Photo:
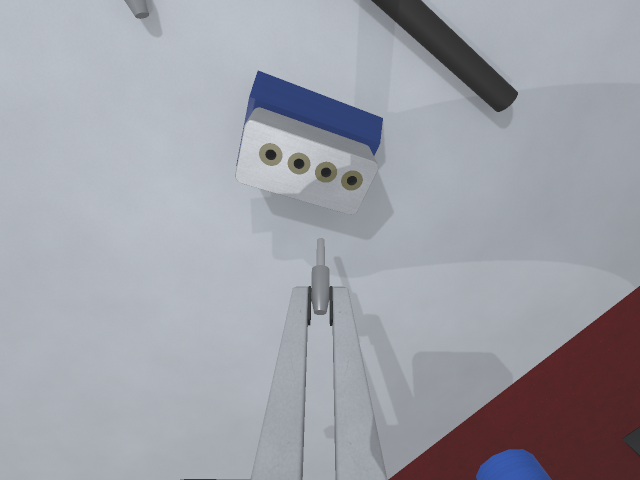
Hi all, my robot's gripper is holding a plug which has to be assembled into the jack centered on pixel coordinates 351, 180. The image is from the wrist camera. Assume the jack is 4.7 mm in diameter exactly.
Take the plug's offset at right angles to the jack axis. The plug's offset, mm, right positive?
-18.6 mm

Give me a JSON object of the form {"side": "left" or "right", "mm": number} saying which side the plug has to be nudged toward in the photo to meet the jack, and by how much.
{"side": "right", "mm": 18.6}

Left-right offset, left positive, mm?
18.6 mm

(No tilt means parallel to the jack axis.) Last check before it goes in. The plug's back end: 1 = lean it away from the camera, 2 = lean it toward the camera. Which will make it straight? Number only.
2

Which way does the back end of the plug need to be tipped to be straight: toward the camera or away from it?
The back end needs to be tipped toward the camera.

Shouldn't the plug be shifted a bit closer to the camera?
Yes

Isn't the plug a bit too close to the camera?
No

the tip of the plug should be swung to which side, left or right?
left

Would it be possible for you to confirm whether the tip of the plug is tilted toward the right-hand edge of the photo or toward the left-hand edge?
It is tilted toward the right-hand edge.

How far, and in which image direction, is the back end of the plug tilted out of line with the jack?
4° to the left
